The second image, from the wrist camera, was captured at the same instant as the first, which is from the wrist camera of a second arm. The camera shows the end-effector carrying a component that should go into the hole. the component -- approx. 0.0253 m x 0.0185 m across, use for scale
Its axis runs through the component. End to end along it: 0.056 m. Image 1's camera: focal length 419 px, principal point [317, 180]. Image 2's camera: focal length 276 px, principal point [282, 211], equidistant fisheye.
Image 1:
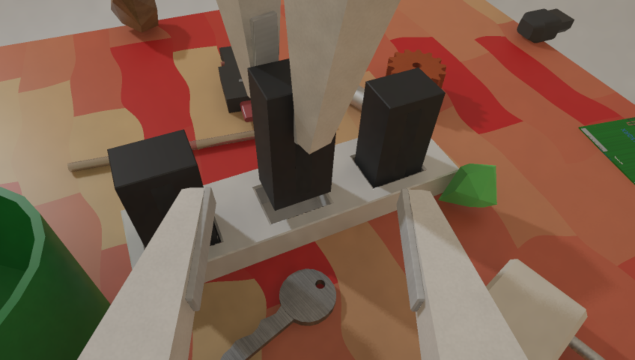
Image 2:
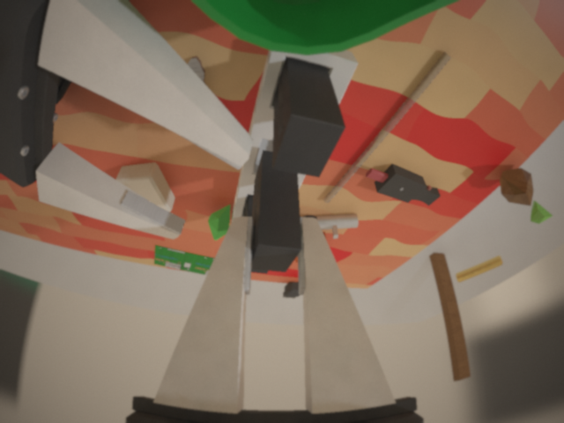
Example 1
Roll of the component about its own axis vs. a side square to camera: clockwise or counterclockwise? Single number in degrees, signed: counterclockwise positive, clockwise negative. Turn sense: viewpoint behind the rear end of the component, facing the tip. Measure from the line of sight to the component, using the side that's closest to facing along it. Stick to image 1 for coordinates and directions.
22

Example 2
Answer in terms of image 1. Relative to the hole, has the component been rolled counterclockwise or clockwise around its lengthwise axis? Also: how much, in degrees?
0 degrees

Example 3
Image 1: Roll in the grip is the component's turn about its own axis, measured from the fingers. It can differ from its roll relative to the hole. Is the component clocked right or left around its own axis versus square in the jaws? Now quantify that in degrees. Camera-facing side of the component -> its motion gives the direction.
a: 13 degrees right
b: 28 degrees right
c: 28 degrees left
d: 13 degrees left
d

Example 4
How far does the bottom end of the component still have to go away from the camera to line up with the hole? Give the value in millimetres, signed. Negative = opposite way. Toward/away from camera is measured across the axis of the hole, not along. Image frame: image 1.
-0.4

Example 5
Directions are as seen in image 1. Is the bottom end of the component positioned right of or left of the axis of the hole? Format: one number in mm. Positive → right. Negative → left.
1.0

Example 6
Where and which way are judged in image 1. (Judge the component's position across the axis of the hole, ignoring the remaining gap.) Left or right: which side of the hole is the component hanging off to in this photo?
right
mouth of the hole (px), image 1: [292, 194]
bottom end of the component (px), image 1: [294, 186]
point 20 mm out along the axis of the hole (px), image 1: [291, 163]
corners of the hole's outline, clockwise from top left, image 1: [254, 187], [311, 169], [331, 202], [271, 223]
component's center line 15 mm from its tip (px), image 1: [294, 161]
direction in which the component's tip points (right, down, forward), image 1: [-0.03, 0.66, 0.75]
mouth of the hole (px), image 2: [275, 160]
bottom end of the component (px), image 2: [274, 168]
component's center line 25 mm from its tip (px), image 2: [274, 204]
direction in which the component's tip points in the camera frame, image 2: [-0.01, -0.82, 0.58]
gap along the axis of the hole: 5.4 mm
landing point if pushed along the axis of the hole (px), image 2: [274, 161]
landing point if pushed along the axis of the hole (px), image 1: [294, 194]
